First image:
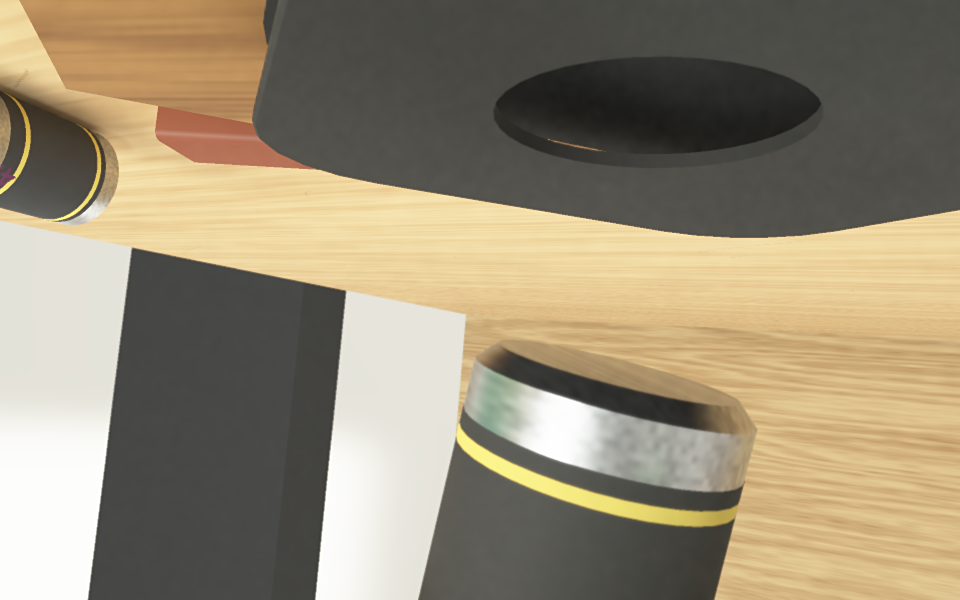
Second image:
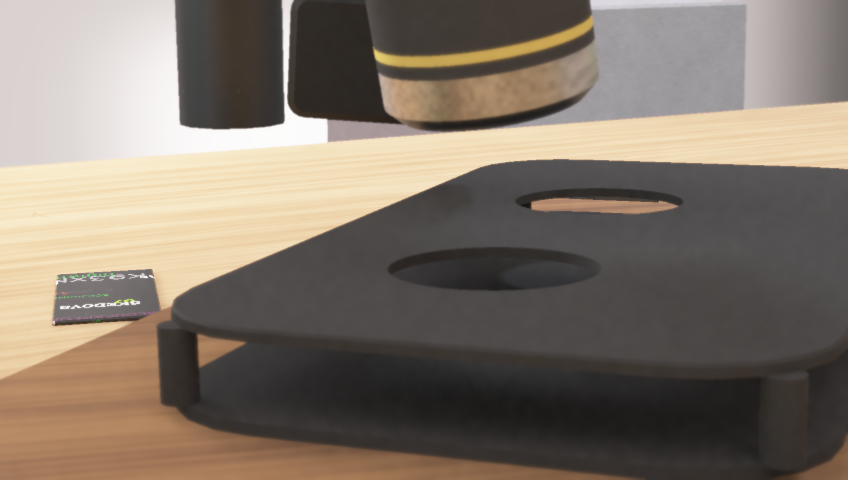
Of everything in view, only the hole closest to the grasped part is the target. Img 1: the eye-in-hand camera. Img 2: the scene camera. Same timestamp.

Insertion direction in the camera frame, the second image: [0.02, 0.98, 0.18]
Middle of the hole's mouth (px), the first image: x=649, y=123
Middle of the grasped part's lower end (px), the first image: x=615, y=369
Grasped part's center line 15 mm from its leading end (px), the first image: x=581, y=509
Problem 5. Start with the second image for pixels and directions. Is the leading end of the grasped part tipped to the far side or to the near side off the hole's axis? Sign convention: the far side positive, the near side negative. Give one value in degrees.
9
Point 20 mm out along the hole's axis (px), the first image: x=636, y=331
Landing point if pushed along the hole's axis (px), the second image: x=494, y=277
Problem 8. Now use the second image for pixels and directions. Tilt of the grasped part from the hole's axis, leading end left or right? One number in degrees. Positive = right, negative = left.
8
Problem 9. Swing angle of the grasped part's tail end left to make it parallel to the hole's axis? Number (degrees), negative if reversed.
-8
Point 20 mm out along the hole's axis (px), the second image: x=493, y=126
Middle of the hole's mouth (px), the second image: x=494, y=267
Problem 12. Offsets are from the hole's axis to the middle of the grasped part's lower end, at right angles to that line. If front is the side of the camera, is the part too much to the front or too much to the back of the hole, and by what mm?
Too much to the front, 7.0 mm.
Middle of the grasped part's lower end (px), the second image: x=493, y=104
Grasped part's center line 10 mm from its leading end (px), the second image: x=482, y=30
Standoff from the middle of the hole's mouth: 23.7 mm
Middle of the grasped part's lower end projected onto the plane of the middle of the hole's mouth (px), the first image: x=630, y=145
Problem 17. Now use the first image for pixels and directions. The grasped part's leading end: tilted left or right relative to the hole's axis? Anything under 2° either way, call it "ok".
Right
